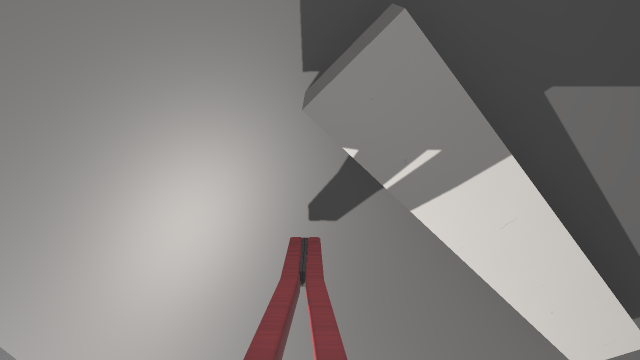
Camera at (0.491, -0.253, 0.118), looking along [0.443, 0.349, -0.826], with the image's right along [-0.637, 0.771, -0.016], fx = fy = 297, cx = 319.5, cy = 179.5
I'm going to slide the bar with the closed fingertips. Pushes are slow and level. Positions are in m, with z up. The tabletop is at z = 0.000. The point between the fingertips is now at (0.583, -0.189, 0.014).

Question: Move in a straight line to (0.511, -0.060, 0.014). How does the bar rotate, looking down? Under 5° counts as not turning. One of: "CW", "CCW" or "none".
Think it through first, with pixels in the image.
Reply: The push goes from (305, 245) to (569, 282).
In the image, it goes mostly right.
The center of mass is at (516, 247). Projected to the push's height, it's at (520, 252).
The push's line passes below the center of mass.
Pushing right, below the center of mass, turns it counterclockwise.
Answer: CCW
